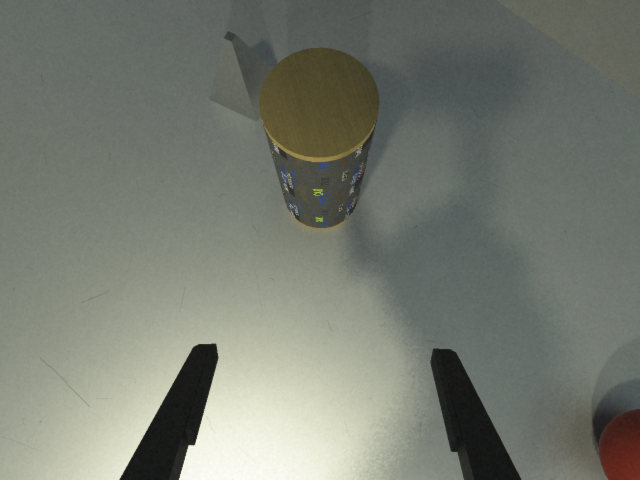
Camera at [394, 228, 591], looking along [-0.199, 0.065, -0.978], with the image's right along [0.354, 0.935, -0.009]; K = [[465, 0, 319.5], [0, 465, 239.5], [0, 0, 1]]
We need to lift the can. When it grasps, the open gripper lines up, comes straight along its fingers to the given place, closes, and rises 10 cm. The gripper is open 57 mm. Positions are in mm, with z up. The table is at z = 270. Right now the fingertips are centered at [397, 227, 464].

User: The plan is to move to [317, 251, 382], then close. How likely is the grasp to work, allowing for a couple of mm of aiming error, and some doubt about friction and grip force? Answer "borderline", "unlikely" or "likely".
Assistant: unlikely

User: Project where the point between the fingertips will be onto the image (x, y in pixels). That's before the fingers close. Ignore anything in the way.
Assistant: [312, 168]
